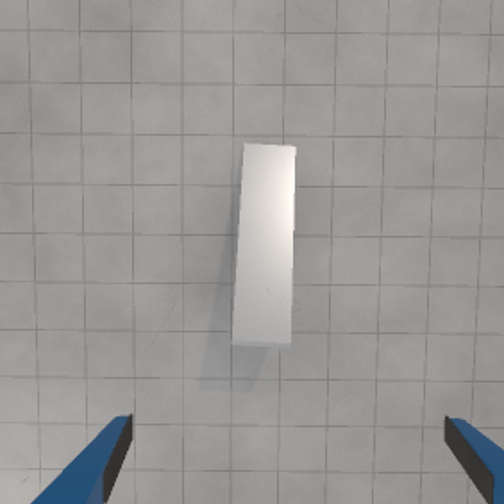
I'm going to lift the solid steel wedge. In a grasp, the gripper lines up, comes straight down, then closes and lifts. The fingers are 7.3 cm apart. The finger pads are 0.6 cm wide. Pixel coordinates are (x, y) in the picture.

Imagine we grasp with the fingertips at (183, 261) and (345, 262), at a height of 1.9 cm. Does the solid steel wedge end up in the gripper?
Yes.
